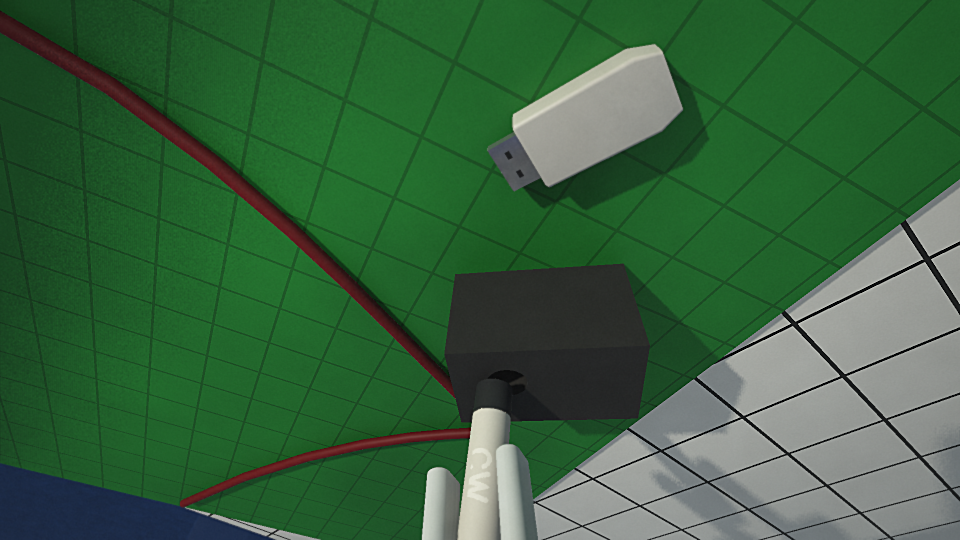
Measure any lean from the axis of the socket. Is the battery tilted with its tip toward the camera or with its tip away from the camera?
It's tilted 7° with its tip toward the camera.
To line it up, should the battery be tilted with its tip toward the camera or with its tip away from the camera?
Tilt it 7° with its tip away from the camera.
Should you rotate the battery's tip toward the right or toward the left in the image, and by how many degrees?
Toward the left, 4°
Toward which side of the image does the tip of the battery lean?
Right
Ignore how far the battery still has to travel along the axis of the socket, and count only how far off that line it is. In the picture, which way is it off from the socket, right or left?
left
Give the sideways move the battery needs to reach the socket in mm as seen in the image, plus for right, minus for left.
+3.6 mm
